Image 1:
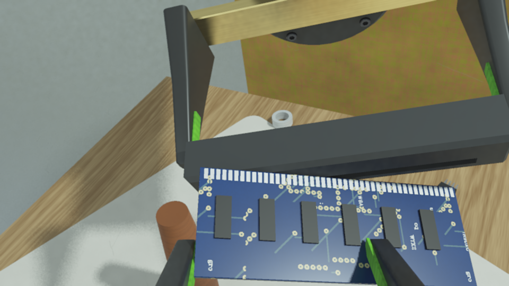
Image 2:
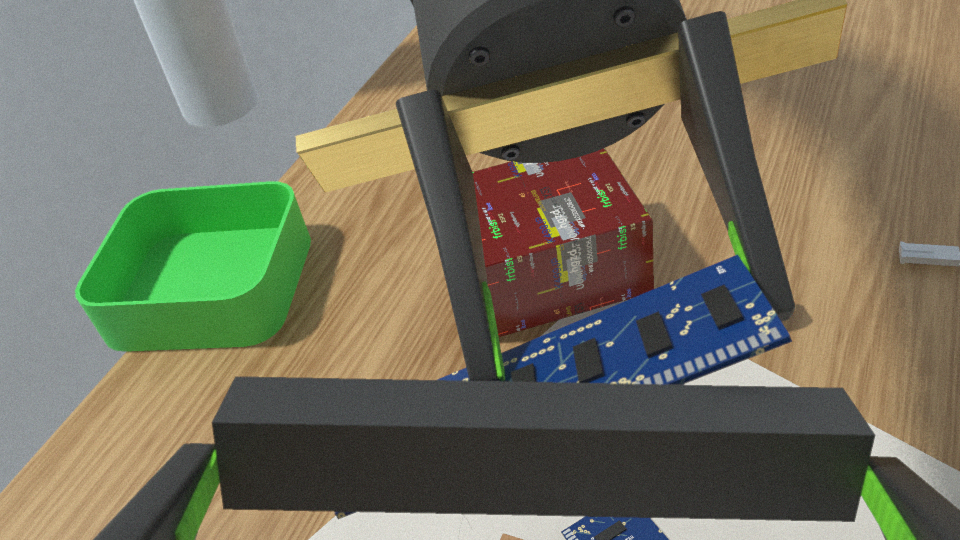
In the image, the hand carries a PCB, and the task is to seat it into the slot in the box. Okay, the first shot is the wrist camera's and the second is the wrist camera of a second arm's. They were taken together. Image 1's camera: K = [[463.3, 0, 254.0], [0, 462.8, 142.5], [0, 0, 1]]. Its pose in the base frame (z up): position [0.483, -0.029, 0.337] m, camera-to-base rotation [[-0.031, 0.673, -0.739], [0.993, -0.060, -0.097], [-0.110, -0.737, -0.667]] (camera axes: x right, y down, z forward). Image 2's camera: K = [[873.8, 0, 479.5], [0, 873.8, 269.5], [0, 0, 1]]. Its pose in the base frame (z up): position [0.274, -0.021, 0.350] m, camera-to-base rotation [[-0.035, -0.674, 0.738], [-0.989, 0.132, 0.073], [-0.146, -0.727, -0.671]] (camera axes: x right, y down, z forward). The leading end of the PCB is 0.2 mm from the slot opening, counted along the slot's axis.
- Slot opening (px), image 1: [331, 178]
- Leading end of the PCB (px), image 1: [332, 178]
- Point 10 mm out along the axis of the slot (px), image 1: [334, 205]
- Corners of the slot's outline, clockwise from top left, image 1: [205, 191], [475, 158], [474, 163], [208, 195]
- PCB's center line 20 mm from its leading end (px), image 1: [337, 234]
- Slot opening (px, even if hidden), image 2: [552, 433]
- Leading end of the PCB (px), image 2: [551, 432]
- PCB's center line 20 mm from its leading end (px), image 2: [545, 376]
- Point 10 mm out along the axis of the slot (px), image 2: [548, 403]
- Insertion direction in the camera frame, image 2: [-0.01, 0.41, -0.91]
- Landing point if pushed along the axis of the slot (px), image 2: [551, 433]
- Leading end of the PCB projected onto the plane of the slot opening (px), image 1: [332, 177]
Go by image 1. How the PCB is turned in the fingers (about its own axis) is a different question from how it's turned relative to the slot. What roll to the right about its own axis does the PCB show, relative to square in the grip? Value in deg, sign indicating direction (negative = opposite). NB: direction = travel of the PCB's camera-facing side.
10.6
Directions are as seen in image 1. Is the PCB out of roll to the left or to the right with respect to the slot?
Right
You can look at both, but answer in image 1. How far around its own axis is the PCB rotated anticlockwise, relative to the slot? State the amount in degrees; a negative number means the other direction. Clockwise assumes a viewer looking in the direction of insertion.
-26.8
